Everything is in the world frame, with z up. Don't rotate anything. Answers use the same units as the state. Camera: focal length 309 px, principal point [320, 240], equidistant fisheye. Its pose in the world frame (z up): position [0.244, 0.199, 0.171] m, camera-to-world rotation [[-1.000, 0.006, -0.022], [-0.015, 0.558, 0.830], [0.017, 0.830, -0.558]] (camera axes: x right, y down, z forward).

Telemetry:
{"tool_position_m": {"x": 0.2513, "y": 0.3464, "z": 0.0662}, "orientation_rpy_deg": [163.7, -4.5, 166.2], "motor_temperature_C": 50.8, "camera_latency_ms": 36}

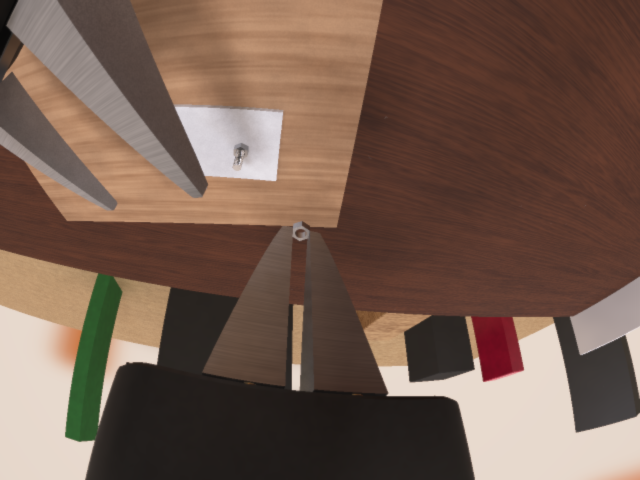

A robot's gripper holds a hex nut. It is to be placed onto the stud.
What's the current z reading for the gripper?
0.0662

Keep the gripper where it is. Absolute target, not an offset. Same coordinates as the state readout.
{"x": 0.2513, "y": 0.3464, "z": 0.0662}
